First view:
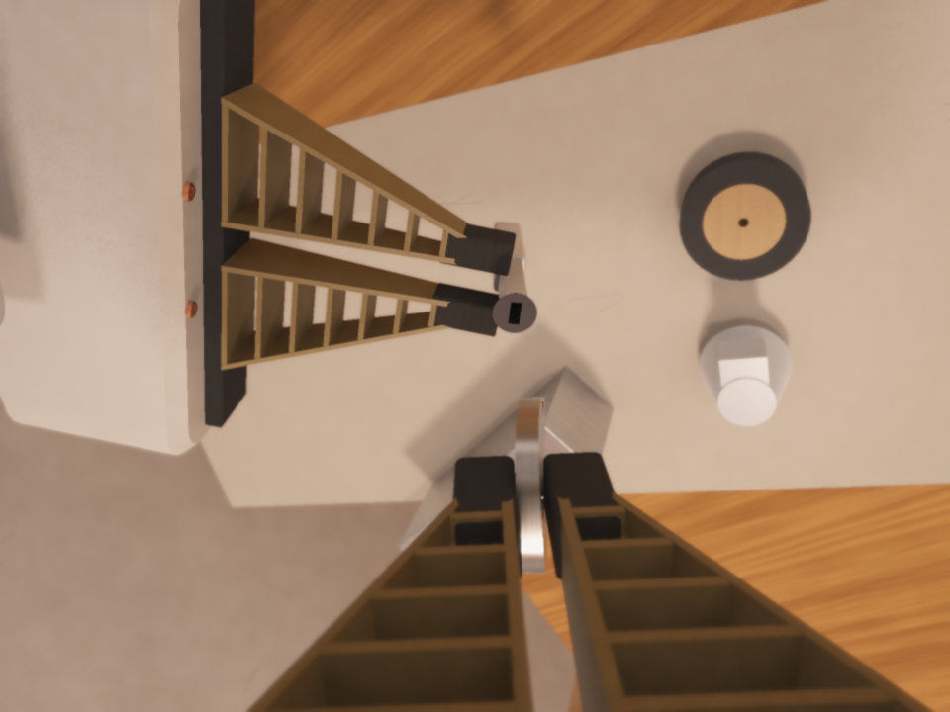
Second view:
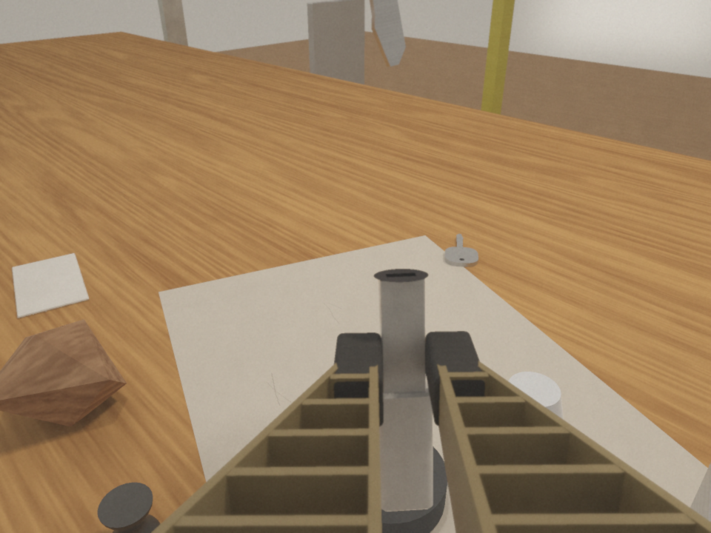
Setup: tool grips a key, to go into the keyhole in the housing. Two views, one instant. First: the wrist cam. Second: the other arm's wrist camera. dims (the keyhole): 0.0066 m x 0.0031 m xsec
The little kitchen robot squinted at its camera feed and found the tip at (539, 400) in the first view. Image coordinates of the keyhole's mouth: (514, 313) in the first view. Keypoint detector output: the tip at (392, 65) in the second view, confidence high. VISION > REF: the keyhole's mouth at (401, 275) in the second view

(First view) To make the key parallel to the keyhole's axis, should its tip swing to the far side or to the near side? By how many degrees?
12.5 degrees to the near side

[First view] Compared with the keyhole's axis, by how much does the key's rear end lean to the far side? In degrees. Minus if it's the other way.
-12.5

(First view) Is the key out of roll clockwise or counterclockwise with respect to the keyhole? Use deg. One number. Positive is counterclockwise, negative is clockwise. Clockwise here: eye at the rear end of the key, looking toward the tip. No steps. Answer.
10.4

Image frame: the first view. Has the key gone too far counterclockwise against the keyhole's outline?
Yes

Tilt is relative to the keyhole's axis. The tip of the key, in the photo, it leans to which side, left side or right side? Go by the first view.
right

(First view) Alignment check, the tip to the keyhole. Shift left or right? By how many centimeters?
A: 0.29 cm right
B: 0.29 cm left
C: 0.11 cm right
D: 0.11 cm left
B

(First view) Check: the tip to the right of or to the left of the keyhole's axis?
right

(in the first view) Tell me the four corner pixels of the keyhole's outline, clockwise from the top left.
(510, 301), (522, 302), (519, 324), (507, 323)

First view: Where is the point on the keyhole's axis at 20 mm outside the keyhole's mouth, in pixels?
(519, 349)

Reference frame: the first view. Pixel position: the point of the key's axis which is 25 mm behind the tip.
(535, 449)

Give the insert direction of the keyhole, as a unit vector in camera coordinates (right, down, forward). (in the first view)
[-0.01, -0.49, 0.87]

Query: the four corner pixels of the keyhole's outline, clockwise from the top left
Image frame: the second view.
(385, 274), (414, 272), (416, 276), (386, 277)

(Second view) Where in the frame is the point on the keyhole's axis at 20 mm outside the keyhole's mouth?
(399, 183)

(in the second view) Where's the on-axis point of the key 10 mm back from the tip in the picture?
(383, 14)

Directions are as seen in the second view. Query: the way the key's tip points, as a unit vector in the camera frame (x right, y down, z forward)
[0.22, 0.91, 0.36]

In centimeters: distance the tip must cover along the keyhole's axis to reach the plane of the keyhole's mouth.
4.41 cm

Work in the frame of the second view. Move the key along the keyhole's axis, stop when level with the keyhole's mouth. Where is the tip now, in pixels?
(396, 272)

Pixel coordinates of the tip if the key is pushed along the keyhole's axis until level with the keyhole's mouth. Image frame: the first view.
(525, 312)

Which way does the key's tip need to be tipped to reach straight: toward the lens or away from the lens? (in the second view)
Toward the lens, by 9.0°.

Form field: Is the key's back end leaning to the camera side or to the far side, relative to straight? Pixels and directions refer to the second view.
The back end leans 9.0° to the camera side.
